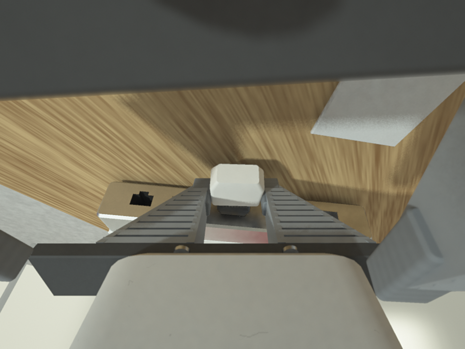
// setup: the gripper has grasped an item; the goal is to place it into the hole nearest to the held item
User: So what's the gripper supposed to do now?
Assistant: Swing the item's rear end 8 degrees away from the viewer, pivoting on its tip. Turn it 3 degrees clockwise, as seen from its rear end. Move the item 1 mm toward the viewer. Then guide it straight in.
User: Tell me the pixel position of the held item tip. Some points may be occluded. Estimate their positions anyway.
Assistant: (235, 201)
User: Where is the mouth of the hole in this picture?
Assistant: (233, 208)
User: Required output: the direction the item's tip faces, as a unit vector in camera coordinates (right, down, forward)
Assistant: [-0.04, 0.46, 0.89]
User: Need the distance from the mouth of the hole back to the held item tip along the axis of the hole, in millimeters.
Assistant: 7 mm
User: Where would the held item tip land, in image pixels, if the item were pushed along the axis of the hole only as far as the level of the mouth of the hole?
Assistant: (233, 207)
